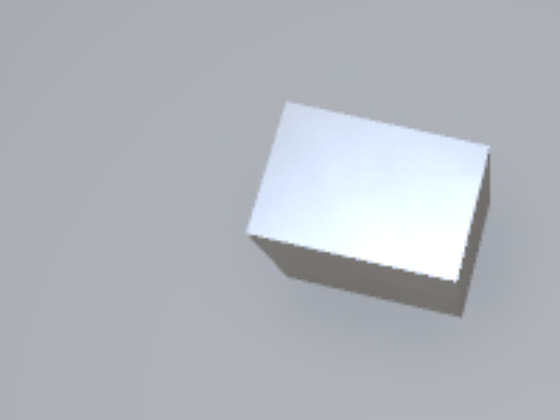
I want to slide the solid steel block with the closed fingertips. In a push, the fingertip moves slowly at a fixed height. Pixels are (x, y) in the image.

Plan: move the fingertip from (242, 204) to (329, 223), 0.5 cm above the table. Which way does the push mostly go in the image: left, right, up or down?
right

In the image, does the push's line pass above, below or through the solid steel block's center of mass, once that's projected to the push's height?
Through it

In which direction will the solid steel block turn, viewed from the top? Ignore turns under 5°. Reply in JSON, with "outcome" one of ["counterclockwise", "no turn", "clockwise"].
{"outcome": "no turn"}
